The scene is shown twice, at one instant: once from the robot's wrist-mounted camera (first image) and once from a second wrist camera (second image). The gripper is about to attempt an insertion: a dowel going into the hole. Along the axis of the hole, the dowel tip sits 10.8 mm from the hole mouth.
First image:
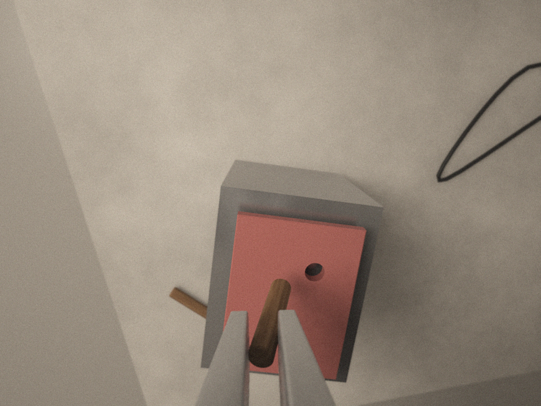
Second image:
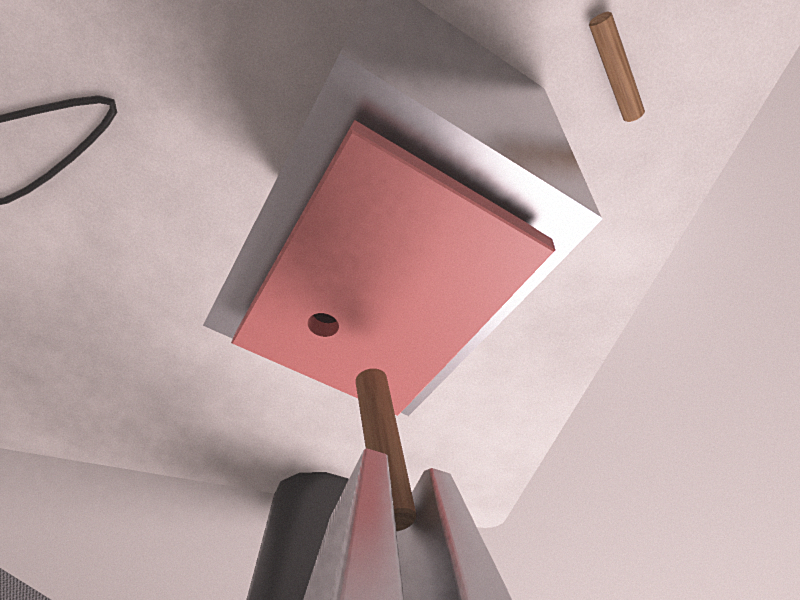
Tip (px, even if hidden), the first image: (281, 286)
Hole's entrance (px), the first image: (314, 272)
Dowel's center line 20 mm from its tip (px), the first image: (269, 325)
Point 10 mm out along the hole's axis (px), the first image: (319, 284)
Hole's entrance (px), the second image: (323, 325)
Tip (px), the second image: (370, 378)
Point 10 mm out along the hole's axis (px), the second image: (315, 357)
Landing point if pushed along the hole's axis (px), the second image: (375, 342)
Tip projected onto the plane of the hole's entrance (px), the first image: (279, 273)
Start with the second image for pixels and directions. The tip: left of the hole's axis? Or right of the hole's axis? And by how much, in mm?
12.1 mm right
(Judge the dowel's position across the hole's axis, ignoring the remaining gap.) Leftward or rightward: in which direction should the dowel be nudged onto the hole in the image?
Leftward
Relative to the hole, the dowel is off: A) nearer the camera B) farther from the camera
B
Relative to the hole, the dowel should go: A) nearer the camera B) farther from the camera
A
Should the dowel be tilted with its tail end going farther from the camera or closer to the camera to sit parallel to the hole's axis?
Farther
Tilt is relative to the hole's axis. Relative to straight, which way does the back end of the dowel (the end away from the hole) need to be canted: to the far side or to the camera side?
Far side
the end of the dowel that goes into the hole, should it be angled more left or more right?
right
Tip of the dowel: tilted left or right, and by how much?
Left by 13°
